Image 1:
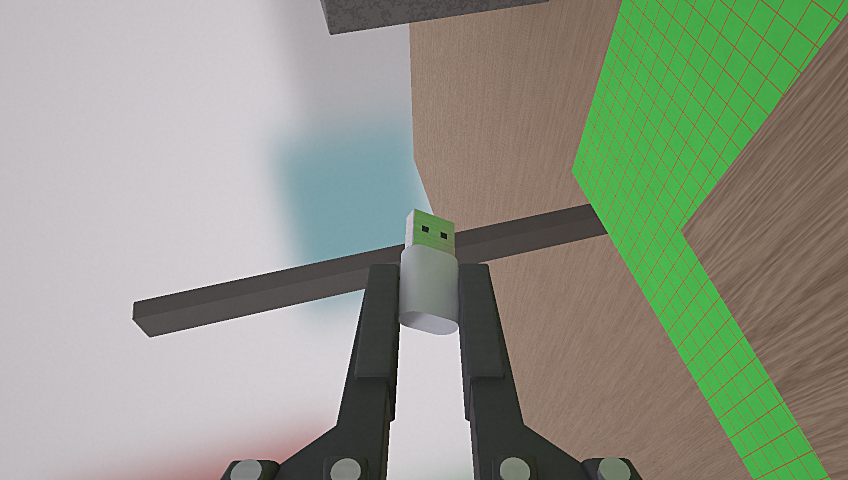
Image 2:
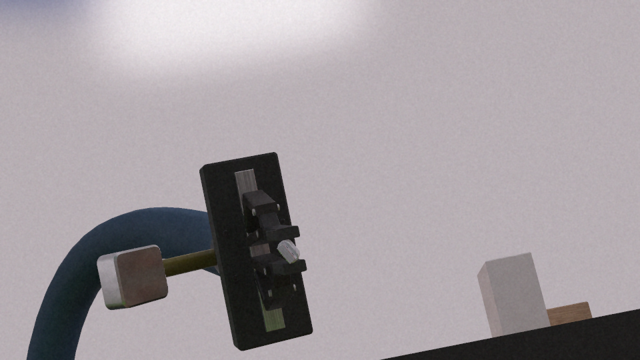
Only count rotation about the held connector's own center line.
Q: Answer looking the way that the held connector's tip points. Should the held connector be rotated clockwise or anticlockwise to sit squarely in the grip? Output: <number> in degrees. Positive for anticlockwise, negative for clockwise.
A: 29

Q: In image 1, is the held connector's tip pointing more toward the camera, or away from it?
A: away
